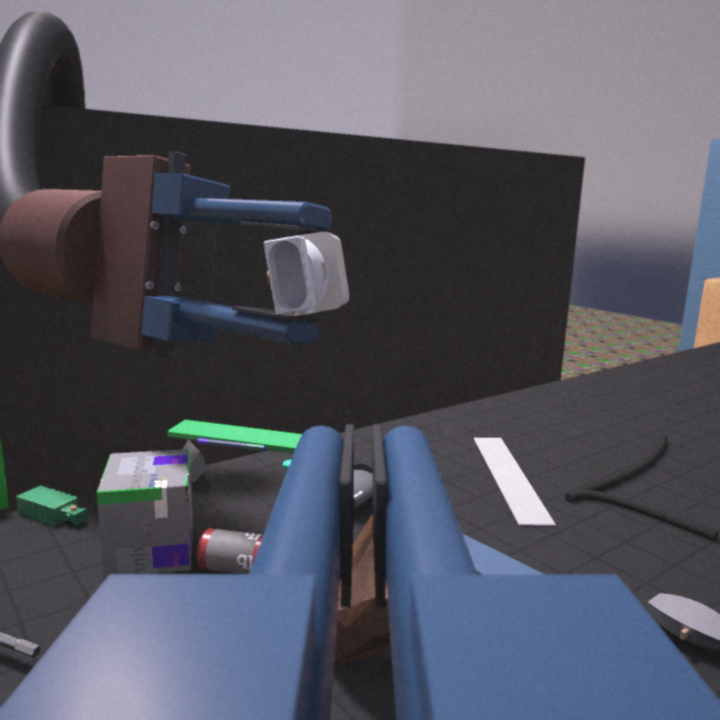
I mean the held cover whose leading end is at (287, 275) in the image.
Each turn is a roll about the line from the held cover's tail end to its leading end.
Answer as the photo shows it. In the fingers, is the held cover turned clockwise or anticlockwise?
Anticlockwise
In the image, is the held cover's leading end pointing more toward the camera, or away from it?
Toward
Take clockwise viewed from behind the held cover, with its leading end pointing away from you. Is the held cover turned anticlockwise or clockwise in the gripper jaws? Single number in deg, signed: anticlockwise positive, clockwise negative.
-16
